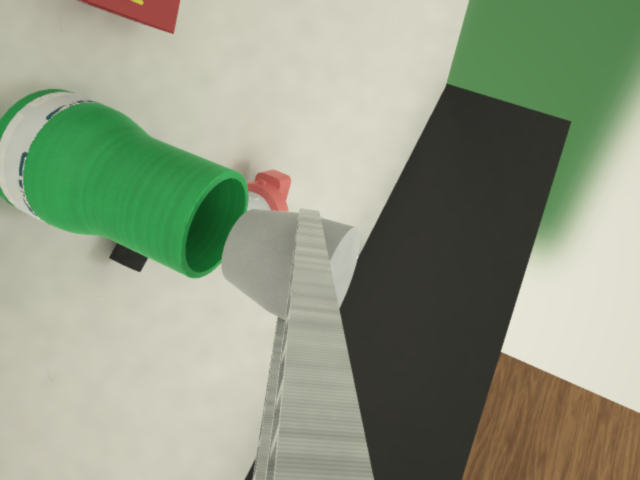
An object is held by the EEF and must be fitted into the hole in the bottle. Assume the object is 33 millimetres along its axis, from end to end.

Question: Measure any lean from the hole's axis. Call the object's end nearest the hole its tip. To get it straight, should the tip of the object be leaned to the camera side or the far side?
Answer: Lean it 4° to the camera side.
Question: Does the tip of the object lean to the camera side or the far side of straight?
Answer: It leans to the far side, by 4°.
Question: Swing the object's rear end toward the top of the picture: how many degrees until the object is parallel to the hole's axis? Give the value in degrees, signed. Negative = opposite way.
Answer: -3
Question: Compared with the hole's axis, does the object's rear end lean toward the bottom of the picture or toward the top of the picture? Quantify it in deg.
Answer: 3 deg up
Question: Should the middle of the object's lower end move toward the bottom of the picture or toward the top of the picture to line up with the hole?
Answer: Up
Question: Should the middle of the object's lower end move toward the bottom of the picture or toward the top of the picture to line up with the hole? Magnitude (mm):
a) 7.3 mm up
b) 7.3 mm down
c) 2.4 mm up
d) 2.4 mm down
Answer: c
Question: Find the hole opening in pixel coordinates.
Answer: (217, 226)
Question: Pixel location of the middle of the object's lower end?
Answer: (244, 245)
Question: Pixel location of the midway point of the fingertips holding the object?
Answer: (298, 255)
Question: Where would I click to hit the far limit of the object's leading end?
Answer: (259, 251)
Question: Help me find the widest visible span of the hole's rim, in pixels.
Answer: 102
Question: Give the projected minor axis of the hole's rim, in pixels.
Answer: 46
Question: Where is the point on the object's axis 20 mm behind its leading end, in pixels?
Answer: (299, 266)
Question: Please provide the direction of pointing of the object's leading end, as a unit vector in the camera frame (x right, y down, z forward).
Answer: [-0.90, -0.32, 0.30]
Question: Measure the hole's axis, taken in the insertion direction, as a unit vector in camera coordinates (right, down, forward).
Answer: [-0.89, -0.38, 0.24]
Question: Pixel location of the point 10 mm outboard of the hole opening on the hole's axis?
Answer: (243, 237)
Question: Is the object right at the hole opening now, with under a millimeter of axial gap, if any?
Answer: No
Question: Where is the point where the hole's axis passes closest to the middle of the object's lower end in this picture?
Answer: (247, 238)
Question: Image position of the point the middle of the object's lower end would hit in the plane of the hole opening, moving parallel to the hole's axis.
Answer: (215, 232)
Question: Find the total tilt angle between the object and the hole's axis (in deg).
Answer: 5
